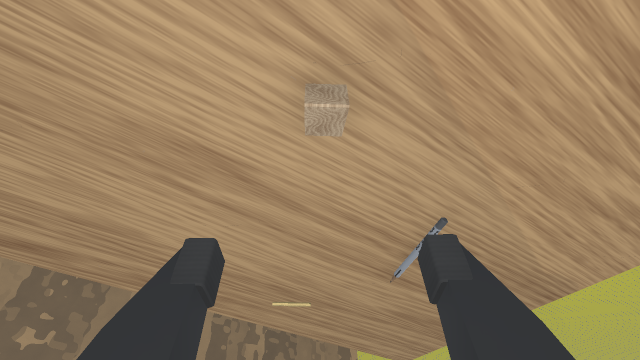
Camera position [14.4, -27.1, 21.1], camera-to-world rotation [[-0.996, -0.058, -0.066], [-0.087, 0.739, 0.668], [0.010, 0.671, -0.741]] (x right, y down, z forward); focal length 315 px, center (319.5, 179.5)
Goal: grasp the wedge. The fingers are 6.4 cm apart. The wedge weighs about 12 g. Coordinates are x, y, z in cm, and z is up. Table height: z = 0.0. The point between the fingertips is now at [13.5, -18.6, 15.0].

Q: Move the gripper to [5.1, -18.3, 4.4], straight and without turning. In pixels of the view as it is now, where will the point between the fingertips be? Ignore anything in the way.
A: [459, 110]

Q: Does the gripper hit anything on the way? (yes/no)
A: no

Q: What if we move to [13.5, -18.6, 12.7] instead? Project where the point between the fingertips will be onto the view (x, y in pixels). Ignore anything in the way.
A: [320, 198]

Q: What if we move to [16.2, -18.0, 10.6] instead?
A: [257, 170]

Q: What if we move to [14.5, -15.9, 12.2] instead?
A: [292, 231]

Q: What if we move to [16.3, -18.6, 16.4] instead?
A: [224, 283]

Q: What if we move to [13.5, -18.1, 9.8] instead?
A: [318, 160]

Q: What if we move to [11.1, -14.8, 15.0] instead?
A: [371, 307]

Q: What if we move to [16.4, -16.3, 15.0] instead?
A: [237, 283]

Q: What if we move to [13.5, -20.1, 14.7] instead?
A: [325, 209]
